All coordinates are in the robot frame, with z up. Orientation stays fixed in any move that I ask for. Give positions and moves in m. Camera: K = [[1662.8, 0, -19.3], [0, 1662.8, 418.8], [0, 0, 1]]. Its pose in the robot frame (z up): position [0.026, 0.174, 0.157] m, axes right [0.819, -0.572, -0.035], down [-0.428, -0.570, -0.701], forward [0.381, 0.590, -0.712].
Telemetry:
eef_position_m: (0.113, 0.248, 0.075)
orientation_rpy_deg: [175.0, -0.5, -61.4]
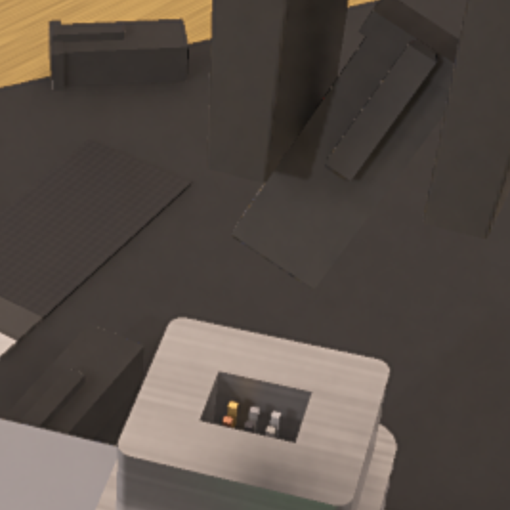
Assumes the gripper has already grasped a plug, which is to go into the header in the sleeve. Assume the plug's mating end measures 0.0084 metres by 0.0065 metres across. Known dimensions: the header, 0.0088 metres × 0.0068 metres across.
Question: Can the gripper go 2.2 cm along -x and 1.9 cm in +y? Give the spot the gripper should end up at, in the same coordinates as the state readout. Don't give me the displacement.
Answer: (0.091, 0.267, 0.075)
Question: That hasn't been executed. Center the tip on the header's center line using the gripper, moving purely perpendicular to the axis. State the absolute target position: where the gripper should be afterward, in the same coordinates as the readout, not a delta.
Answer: (0.109, 0.245, 0.075)
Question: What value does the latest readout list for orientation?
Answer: [175.0, -0.5, -61.4]
